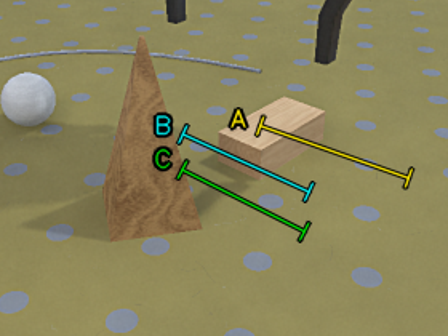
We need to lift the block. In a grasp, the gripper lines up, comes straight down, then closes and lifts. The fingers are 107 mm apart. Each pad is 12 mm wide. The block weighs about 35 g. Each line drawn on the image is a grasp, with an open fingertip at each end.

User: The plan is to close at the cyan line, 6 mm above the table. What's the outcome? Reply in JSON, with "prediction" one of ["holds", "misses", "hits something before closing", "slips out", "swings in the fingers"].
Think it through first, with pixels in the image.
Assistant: Open fingertips: (182, 134) and (308, 191)
Way in: clear.
The fingers overlap it by 17 mm from their tips.
Width at the pads: 35 mm
Once gripped, the pads press on it head-on.
Weight: about 35 g
Center of mass: (272, 135), 34 mm horizontally from the middle of where it's gripped
The pads can hold that.
Answer: {"prediction": "holds"}
